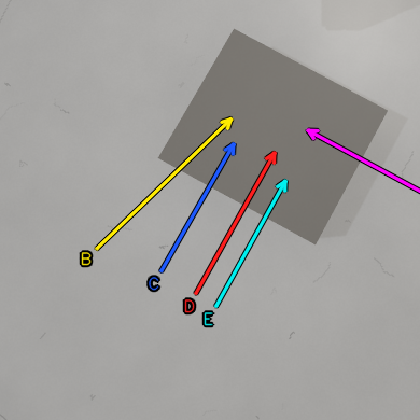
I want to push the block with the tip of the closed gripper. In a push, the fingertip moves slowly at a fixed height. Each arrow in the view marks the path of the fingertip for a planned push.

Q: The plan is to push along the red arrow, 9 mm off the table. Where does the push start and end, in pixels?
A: From [195, 293] to [274, 153]

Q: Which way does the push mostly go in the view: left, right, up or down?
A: up

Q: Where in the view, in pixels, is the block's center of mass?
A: [278, 140]

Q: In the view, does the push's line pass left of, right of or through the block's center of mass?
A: Through it

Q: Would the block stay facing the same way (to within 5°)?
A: Yes
